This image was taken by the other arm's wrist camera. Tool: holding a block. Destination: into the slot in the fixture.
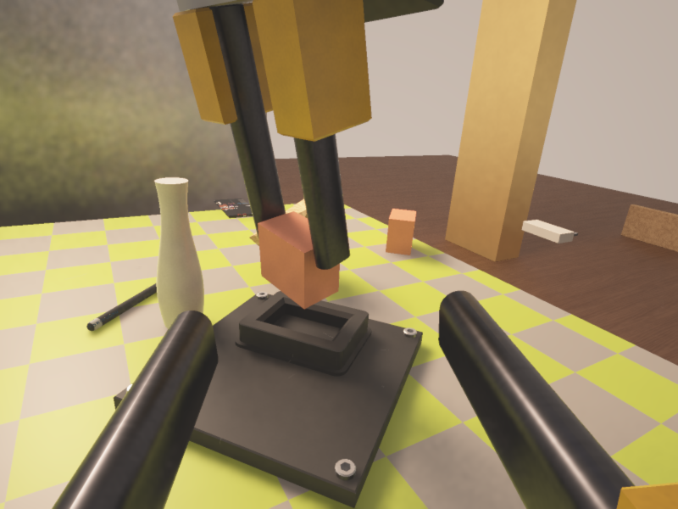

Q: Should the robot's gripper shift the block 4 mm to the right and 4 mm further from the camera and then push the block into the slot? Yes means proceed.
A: No. That move goes the wrong way. Tilt the block's rear end 10° further from the camera, pivoting on its lower end. Turn it 25° anticlockwise, as seen from its rear end. Shift the block 4 mm to the right and 4 mm nearer to the camera. Then guide it straight in.
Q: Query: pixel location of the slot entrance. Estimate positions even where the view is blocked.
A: (306, 317)
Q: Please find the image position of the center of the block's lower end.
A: (299, 283)
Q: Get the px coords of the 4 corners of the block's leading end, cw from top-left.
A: (261, 275), (294, 261), (338, 291), (304, 309)
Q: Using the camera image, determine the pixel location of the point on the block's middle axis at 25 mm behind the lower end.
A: (298, 235)
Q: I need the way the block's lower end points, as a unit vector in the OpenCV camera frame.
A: [-0.04, 0.85, 0.52]
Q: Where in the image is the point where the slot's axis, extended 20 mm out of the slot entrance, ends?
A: (307, 277)
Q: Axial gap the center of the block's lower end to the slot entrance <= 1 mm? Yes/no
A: No
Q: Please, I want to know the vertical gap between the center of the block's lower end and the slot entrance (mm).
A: 15 mm
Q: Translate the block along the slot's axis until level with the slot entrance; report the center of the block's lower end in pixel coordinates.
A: (298, 312)
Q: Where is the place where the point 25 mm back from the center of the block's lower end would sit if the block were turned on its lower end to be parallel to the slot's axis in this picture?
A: (300, 231)
